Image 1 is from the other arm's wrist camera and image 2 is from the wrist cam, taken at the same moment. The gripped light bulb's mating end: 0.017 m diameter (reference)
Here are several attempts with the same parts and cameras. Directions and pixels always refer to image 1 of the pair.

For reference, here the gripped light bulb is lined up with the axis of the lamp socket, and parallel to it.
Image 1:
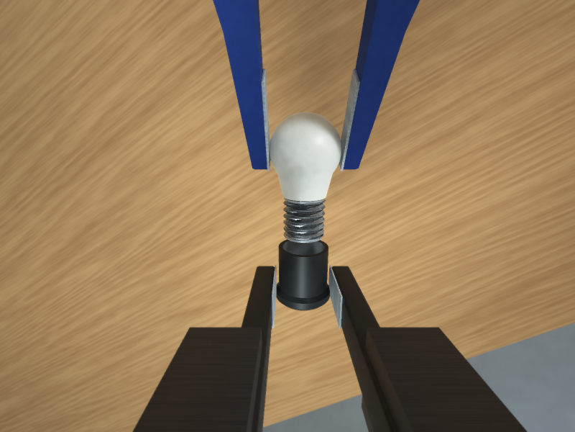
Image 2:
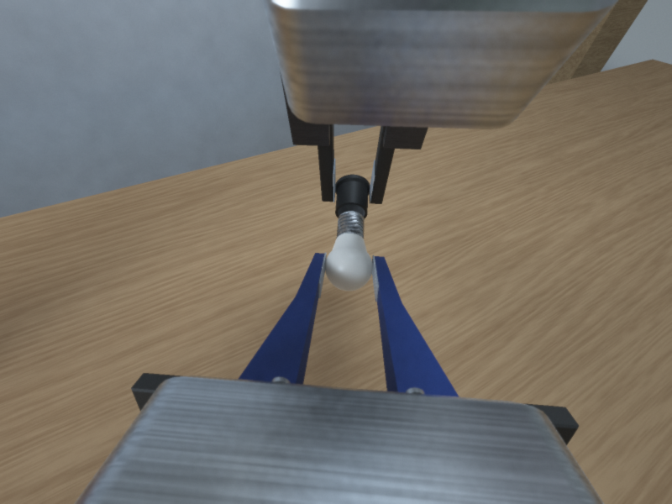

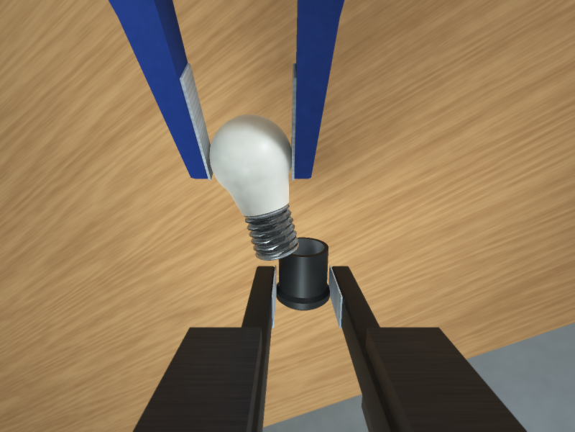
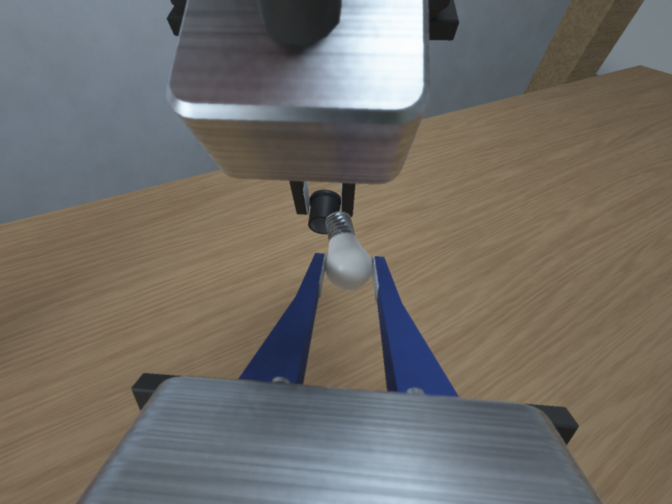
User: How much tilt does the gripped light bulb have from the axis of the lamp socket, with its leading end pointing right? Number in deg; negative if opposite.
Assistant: 14.1
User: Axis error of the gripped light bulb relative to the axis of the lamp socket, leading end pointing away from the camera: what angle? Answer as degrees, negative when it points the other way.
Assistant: 0.2
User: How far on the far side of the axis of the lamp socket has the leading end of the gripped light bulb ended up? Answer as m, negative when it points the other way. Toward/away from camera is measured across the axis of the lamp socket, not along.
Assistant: -0.0140
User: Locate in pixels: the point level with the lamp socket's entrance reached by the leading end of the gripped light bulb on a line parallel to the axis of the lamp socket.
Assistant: (277, 261)
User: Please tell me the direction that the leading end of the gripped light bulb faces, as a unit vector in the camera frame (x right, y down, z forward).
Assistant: [0.24, 0.93, 0.29]
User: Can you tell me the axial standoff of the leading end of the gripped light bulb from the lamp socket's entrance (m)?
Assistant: 0.0043 m

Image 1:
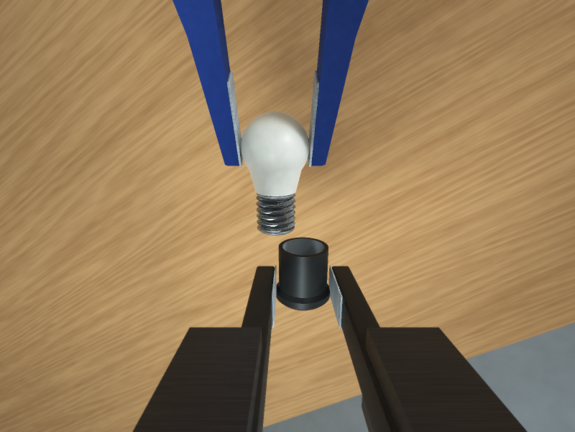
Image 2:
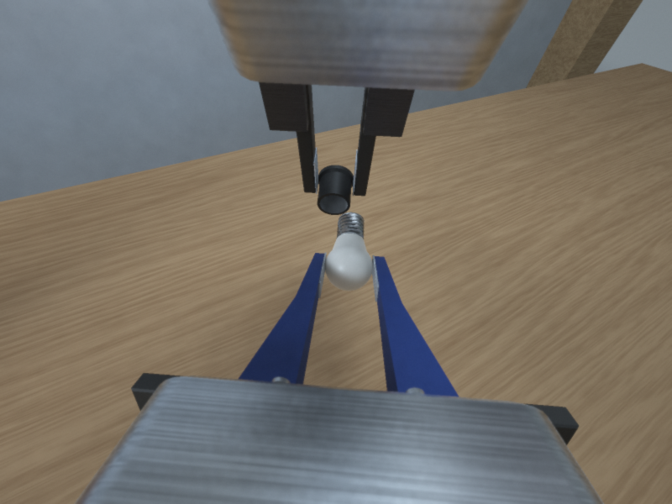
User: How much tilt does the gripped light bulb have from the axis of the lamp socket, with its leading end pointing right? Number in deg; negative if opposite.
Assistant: -0.2
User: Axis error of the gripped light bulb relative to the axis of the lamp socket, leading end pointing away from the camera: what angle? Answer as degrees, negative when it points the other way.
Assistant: 2.8
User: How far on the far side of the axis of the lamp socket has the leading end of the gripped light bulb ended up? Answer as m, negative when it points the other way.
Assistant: 0.0080
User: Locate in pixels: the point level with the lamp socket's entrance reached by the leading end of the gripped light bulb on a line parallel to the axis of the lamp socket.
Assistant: (276, 239)
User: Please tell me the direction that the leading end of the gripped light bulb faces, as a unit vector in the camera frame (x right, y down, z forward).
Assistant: [0.00, 0.94, 0.34]
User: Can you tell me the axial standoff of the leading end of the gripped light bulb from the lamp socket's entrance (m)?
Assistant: 0.0051 m

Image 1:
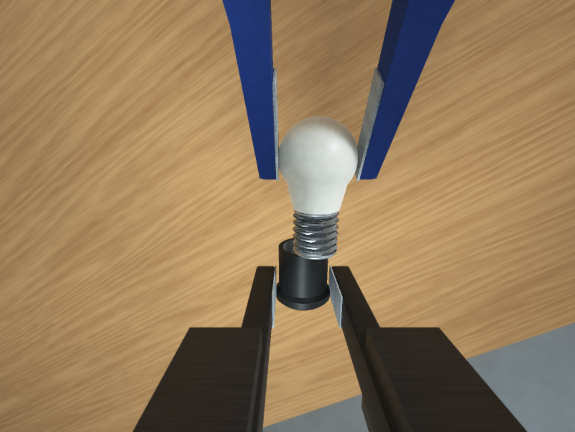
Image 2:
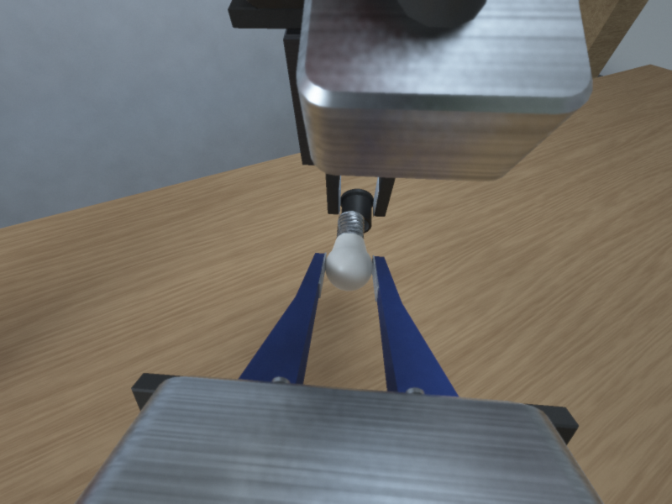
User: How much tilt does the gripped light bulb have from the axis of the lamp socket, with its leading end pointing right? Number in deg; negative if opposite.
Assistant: 0.0
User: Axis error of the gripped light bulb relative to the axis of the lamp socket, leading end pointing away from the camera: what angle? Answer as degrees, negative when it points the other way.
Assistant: 0.0
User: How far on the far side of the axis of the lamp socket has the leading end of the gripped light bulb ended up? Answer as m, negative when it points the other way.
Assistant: -0.0107
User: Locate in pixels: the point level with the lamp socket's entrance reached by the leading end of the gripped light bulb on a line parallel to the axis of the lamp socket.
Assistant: (314, 257)
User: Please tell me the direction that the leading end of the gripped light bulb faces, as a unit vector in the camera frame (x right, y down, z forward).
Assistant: [0.00, 0.96, 0.29]
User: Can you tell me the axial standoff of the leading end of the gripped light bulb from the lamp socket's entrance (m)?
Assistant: 0.0028 m

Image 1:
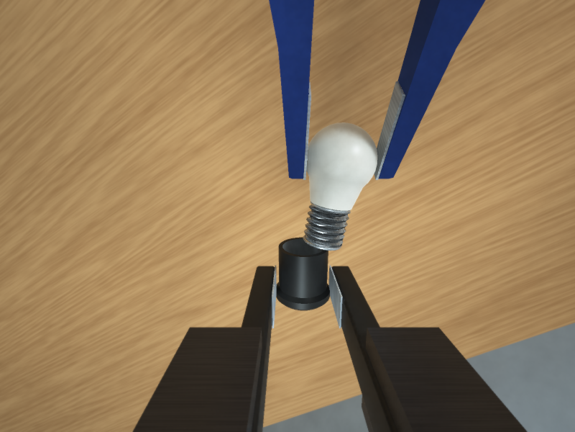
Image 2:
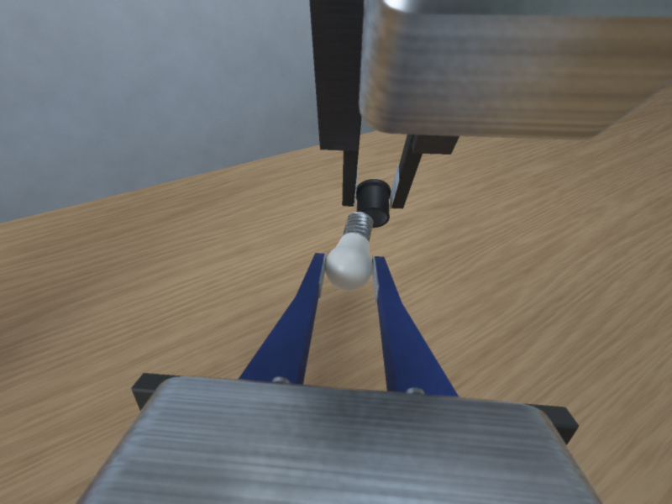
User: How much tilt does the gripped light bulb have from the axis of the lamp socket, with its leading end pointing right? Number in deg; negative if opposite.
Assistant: -9.8
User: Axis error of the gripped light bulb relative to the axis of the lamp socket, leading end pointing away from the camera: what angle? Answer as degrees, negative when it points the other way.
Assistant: -1.2
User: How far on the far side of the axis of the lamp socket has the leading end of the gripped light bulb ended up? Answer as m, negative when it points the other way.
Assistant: 0.0011
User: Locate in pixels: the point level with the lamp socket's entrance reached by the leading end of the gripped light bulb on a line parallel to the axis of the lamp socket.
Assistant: (321, 246)
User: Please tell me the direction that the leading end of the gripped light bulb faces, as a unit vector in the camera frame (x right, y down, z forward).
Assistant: [-0.17, 0.94, 0.28]
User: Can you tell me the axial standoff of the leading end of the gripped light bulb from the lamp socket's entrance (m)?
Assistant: 0.0015 m

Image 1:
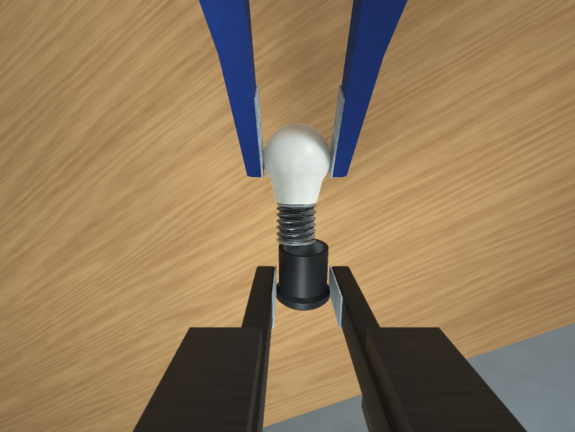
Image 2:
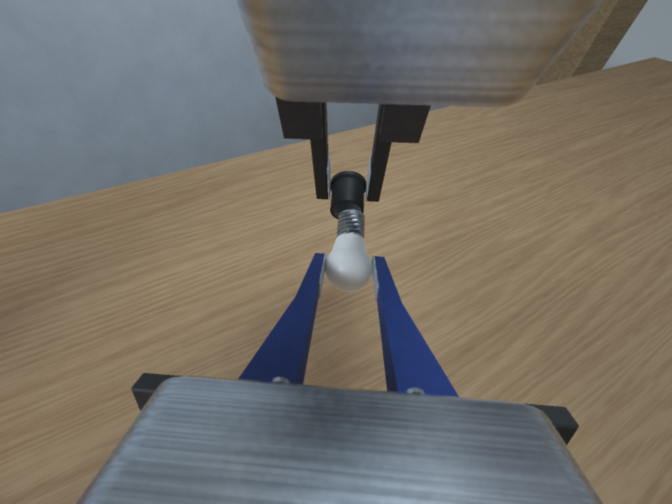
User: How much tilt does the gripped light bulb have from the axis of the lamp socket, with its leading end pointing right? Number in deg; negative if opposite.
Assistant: 0.0
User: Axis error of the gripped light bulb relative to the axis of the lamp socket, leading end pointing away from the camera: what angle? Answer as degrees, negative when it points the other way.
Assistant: -6.7
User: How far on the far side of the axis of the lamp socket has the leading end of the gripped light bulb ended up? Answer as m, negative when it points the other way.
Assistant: 0.0030
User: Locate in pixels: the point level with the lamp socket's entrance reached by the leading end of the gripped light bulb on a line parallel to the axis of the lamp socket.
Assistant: (295, 243)
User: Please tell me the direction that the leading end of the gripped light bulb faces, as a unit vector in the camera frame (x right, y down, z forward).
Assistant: [0.00, 0.98, 0.18]
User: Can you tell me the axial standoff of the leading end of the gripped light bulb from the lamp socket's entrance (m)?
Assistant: 0.0011 m
